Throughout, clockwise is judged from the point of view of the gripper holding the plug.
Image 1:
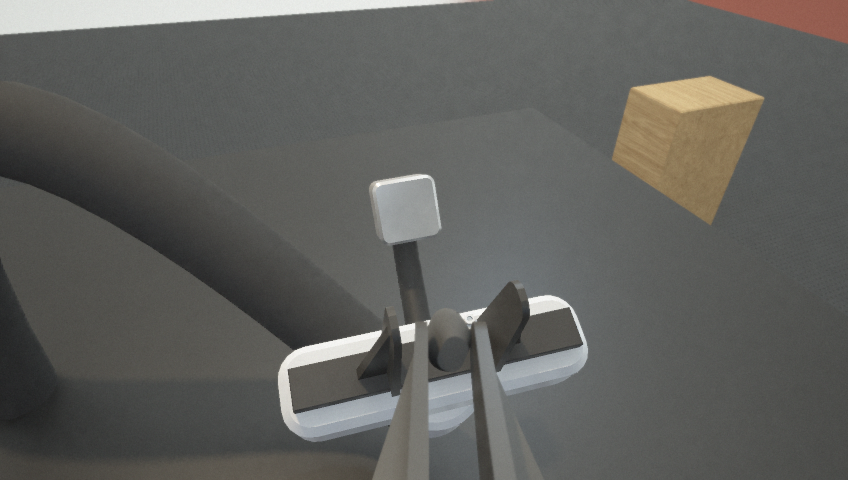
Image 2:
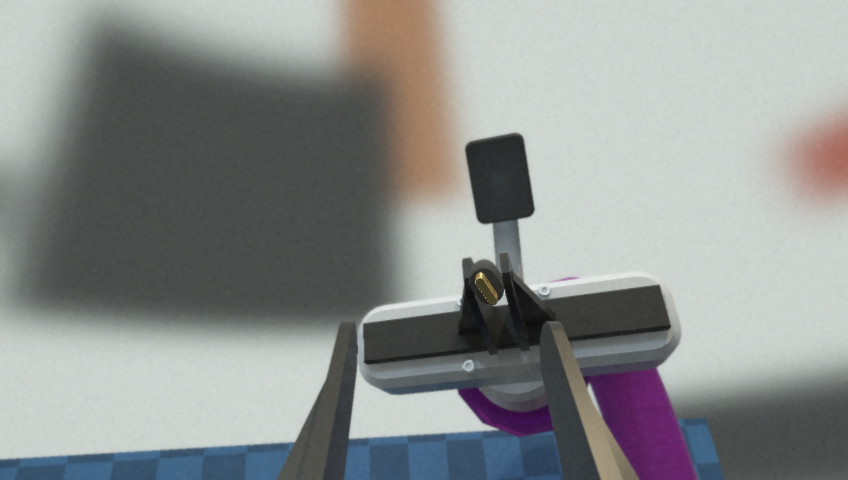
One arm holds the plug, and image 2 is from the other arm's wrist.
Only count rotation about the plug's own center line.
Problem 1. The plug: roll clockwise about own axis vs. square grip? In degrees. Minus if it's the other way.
24
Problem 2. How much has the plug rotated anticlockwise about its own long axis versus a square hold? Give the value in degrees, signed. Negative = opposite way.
-24
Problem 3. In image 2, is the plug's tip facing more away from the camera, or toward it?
Toward
